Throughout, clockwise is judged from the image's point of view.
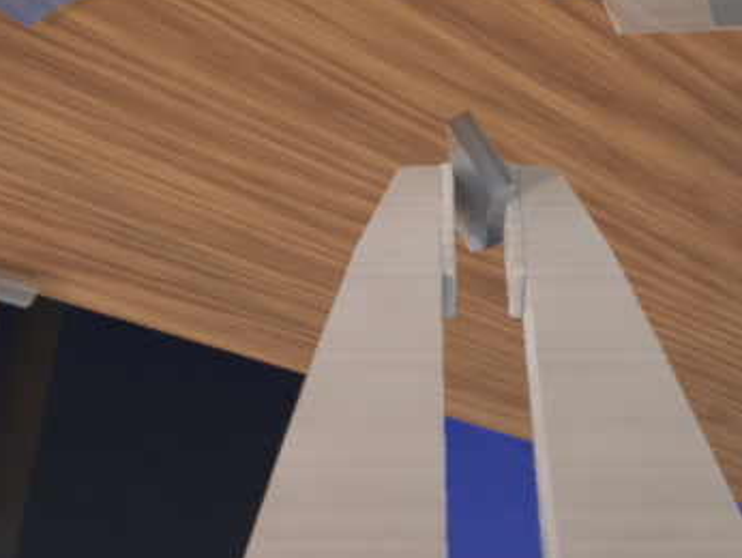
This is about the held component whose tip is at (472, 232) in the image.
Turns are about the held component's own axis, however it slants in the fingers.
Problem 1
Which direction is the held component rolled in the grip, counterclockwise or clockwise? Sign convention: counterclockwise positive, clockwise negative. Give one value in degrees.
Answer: 30

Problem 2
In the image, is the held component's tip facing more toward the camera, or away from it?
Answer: away

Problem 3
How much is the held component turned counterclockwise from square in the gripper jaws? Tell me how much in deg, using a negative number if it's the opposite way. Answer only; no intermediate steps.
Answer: 30
